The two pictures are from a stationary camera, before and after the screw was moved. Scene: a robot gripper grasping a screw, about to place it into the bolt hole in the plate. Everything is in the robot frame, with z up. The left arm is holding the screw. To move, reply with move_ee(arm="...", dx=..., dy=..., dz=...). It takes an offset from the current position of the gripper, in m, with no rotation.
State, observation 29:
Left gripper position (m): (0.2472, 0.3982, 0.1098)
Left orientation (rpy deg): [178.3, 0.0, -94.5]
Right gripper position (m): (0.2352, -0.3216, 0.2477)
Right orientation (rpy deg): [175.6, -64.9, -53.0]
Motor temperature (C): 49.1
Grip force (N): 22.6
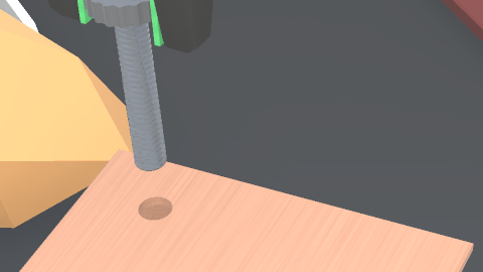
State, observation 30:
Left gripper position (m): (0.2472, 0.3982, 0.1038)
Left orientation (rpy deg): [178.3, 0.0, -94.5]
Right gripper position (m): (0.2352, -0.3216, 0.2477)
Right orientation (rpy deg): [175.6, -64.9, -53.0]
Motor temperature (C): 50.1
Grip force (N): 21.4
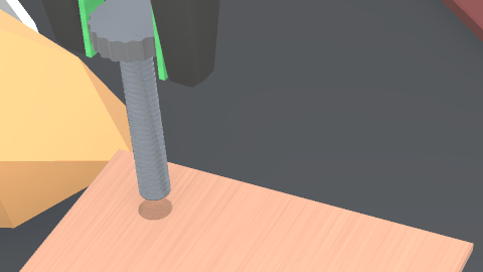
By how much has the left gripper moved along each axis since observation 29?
(0.0000, 0.0000, -0.0060)
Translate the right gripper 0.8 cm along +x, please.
move_ee(arm="right", dx=0.0080, dy=0.0000, dz=0.0000)
